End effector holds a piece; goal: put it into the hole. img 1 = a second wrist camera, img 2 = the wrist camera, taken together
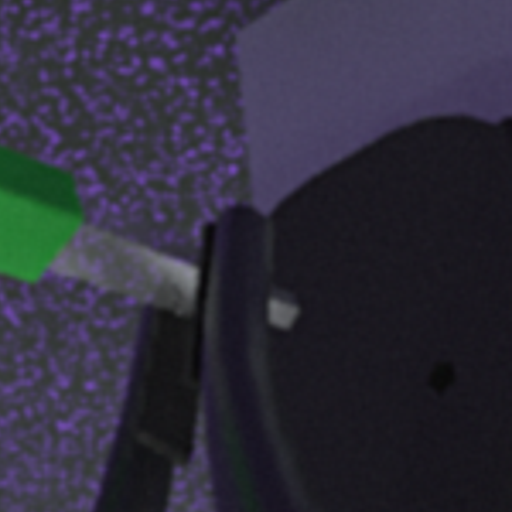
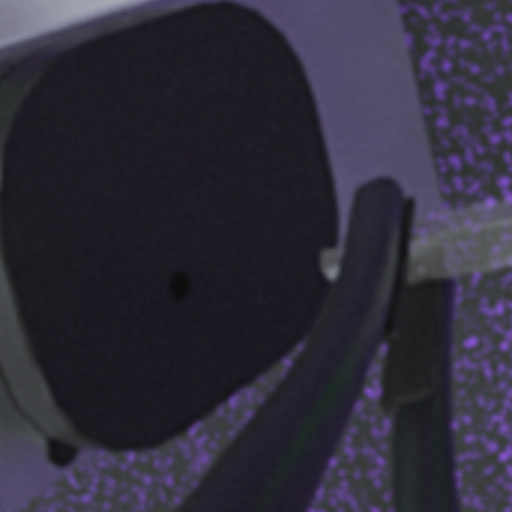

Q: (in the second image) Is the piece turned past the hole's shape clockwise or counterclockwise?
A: counterclockwise

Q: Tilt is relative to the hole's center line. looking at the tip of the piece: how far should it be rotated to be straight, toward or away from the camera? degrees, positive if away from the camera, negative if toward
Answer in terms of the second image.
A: -3°

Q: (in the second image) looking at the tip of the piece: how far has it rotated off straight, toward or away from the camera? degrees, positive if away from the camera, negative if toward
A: +3°

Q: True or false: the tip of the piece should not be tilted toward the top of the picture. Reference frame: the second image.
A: False

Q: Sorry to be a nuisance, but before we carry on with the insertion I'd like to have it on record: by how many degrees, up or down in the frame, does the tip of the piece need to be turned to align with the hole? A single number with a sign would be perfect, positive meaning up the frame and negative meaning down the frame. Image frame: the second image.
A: +7°

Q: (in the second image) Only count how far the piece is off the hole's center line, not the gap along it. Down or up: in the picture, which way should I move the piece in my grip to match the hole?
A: down

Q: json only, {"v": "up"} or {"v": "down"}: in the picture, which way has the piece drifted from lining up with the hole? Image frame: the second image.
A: {"v": "up"}

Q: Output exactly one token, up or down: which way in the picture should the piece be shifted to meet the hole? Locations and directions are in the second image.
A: down
